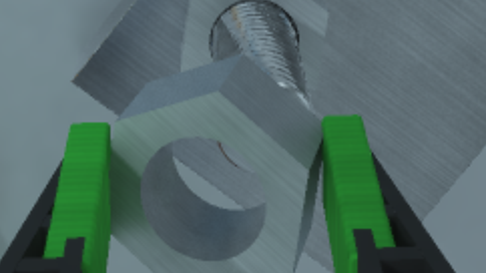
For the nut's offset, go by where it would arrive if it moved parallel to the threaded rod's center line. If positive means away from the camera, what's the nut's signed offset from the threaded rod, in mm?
-5.4 mm
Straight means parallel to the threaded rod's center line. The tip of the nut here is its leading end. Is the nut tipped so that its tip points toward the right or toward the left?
Its tip points toward the right.
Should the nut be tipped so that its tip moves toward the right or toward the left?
Its tip should move toward the left.
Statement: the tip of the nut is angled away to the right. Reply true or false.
true
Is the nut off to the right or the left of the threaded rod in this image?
The left
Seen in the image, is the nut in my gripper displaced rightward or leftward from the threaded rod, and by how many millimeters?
Leftward, 6.9 mm
